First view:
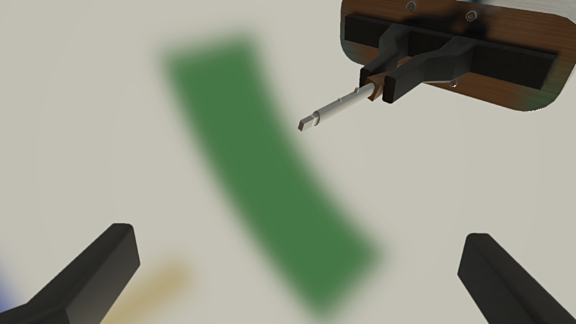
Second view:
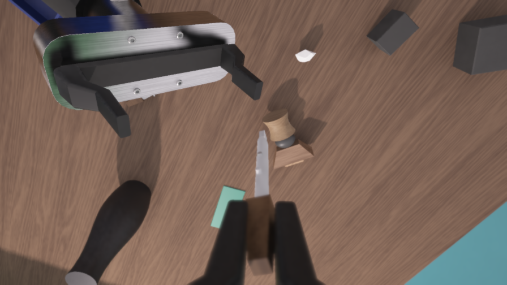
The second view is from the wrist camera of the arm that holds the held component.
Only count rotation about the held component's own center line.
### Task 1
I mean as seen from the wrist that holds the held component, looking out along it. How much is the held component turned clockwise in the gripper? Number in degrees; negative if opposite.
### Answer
-16.0
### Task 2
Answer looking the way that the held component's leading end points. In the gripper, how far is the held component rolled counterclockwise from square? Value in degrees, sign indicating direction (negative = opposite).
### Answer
16.0
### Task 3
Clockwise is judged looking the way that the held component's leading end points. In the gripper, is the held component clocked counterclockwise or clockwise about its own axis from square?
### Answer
Counterclockwise
